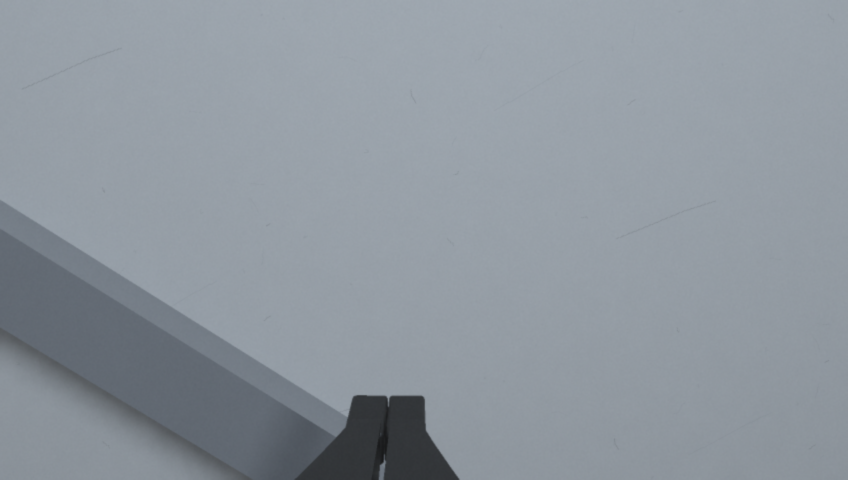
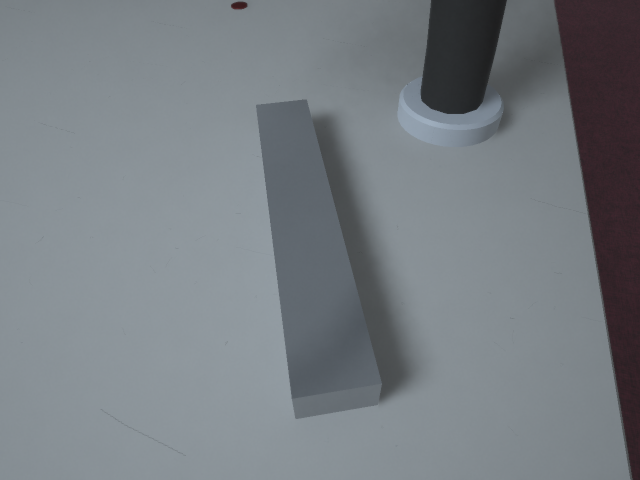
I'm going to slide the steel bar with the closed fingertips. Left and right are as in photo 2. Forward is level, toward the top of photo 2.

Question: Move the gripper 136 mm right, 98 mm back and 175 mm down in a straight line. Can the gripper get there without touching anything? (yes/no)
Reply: no
